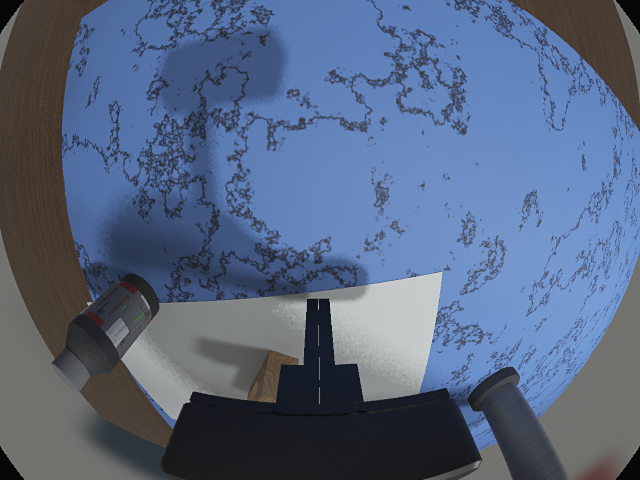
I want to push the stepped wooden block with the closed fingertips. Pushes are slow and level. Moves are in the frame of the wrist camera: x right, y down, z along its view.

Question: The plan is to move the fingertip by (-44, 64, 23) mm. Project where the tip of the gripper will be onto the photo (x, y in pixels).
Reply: (269, 364)

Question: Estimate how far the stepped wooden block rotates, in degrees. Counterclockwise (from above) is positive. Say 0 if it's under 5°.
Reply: 14

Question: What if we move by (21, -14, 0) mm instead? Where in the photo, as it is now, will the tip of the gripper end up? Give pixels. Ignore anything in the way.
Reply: (347, 286)
